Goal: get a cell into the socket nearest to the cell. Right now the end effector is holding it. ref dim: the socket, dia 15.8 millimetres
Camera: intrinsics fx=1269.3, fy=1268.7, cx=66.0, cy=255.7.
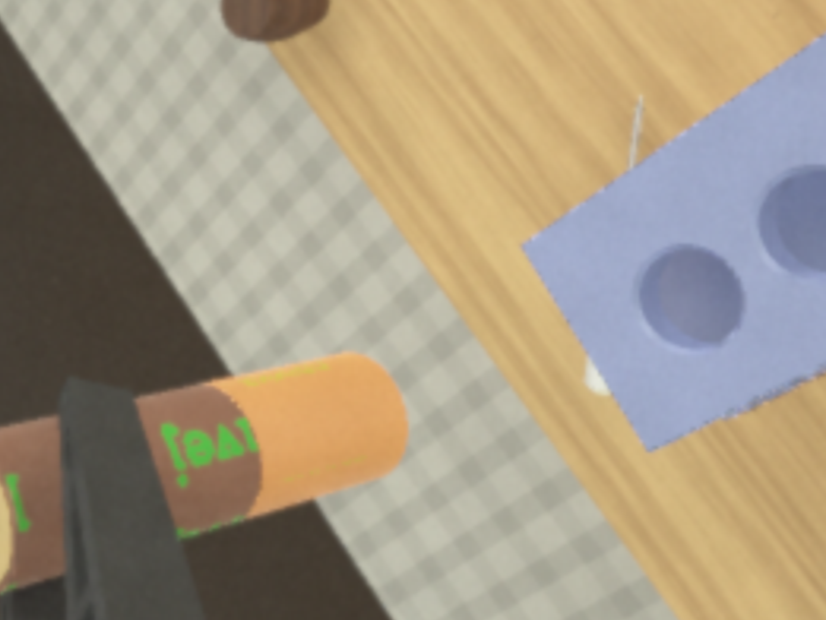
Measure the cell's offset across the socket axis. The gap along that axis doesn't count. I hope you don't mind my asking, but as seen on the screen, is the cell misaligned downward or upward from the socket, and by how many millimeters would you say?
Downward, 2.5 mm
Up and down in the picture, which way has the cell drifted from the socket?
Down
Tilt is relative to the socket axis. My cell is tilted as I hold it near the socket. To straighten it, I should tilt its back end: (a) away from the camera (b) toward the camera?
b
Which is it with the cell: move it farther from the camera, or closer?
Move it farther from the camera, 1.9 mm.
